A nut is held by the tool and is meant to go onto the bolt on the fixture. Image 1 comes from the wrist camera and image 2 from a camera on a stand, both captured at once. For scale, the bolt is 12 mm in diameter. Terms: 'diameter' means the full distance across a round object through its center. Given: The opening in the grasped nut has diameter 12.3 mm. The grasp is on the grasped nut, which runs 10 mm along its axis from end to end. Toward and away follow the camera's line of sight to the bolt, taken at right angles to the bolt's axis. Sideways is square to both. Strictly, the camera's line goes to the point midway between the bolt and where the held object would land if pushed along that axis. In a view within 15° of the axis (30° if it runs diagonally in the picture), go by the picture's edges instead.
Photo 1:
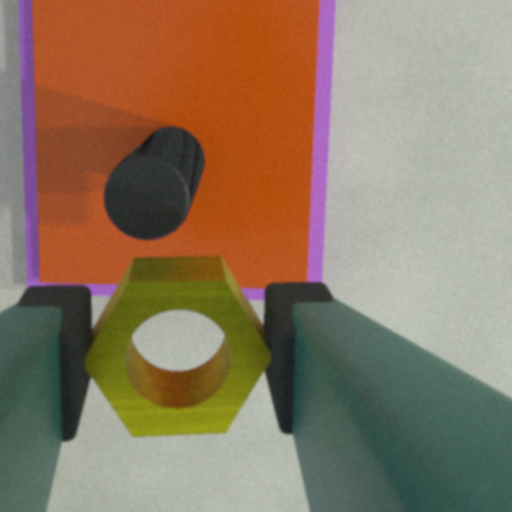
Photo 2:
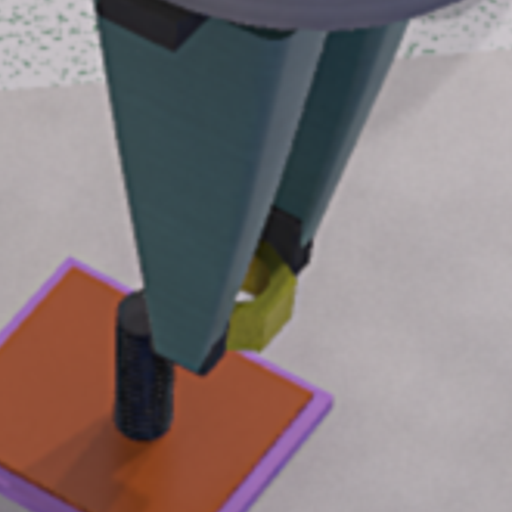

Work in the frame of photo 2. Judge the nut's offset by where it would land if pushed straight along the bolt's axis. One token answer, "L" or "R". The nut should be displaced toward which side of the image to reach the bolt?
L
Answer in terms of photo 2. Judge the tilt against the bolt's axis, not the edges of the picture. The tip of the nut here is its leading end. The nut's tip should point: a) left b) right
b
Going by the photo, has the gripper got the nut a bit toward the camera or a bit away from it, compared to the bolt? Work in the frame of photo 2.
A bit toward the camera, 4 mm.
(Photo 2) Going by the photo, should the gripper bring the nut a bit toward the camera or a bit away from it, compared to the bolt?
A bit away from the camera, 4 mm.
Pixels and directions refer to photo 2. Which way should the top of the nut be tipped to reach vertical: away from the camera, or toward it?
toward
